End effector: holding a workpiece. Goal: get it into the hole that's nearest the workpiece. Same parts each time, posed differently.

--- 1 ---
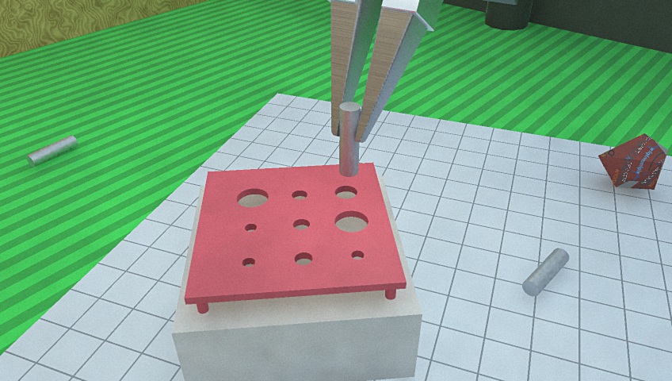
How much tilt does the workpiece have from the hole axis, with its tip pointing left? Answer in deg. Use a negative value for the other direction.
1
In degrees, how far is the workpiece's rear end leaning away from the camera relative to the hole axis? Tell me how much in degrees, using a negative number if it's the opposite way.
0
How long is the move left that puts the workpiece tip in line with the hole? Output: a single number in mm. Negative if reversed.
1.4
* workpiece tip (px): [348, 171]
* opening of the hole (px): [346, 192]
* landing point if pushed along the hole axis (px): [348, 189]
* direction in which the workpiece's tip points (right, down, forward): [0.00, 0.81, 0.58]
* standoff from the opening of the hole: 11.7 mm

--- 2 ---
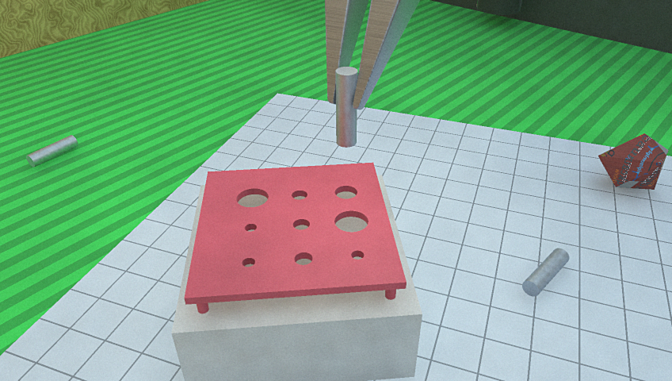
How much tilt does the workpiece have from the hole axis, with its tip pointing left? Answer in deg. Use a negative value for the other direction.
0
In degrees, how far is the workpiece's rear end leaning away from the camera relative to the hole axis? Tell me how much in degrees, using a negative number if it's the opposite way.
0
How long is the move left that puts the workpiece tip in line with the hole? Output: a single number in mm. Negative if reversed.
0.0
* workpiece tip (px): [346, 142]
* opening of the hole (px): [346, 192]
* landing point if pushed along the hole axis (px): [346, 192]
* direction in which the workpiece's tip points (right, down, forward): [0.01, 0.81, 0.58]
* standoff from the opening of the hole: 31.2 mm
